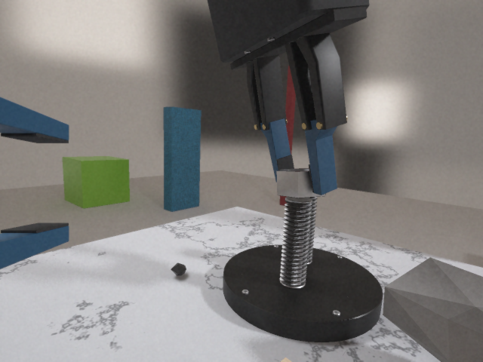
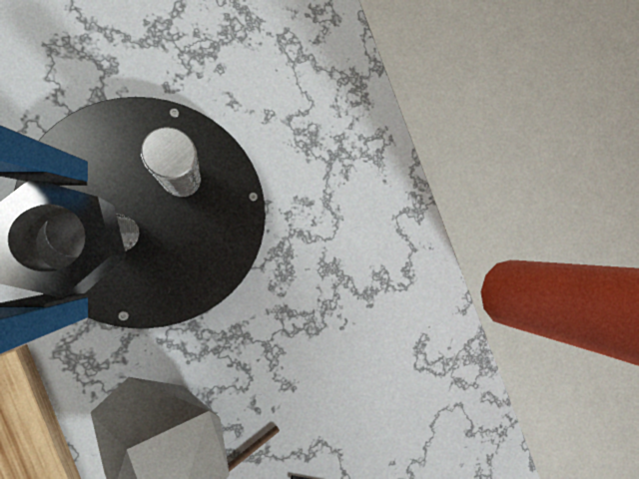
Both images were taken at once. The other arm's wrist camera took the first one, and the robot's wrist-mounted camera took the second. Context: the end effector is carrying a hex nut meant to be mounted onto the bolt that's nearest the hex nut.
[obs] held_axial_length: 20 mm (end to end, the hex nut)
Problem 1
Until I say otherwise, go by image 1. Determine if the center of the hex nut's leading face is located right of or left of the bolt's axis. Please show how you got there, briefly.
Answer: Leading end at (302, 193), bolt at (298, 198)
Gap along the axis ≈ 5.1 mm
Pushed straight on, it lands at (302, 199)
Its miss has a component of 3.3 px right
Scale that way ≈ 1.19 px/mm
Offset = 3.3 / 1.19 = 2.8 mm
So: Right
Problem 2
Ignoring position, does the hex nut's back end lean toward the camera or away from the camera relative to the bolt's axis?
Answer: Away
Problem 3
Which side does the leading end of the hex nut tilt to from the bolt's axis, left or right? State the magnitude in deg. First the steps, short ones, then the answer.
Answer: Leading end at (302, 193)
20 mm back along its center line: (302, 170)
If it were straight, that would be at (304, 170)
The difference has a component of 2.1 px left
At about 1.22 px/mm, that's 2.1 / 1.22 = 1.7 mm
Its back end leans asin(1.7 / 20) = 5° that way, so its leading end points right
So: Right, 5°
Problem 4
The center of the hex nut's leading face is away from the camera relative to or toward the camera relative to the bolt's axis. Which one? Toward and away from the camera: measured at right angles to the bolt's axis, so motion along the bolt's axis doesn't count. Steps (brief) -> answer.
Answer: Image 1: leading end at (302, 193), bolt at (298, 198)
Image 2: leading end at (70, 241), bolt at (75, 230)
Let g be the gap along the axis, d the offset away from image 1's camera, and s the offset to the right in image 1
s ≈ 2.8 mm
In image 1 it looks 4.2 mm out along the axis: 0.98 g + 0.2 d = 4.2
In image 2 it looks 4.8 mm across the axis (down is positive): -0.82 d + 0.57 s = 4.8
Solving: g = 5.1 mm, d = -3.9 mm
So: Toward
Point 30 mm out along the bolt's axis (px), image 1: (301, 163)
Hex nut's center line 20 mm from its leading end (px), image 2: (47, 237)
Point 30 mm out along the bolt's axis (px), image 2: (45, 228)
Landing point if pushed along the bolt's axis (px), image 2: (74, 241)
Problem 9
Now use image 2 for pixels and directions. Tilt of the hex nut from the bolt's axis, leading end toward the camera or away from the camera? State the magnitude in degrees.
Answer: Toward, 3°
